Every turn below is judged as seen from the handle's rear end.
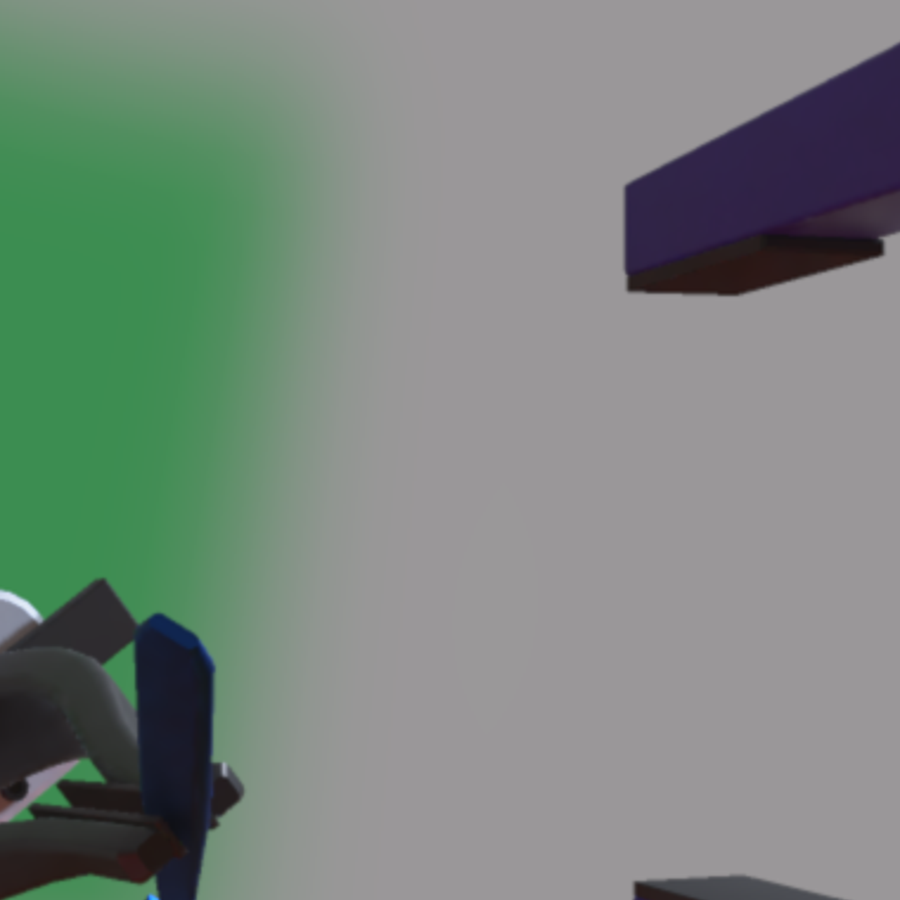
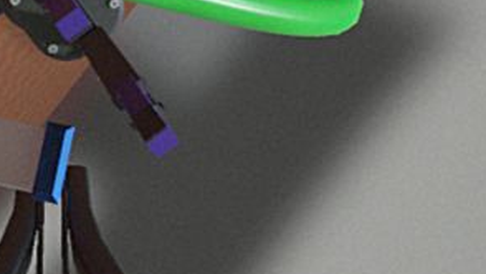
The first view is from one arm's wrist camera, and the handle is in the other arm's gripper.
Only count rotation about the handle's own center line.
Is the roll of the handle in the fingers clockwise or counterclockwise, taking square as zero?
Clockwise
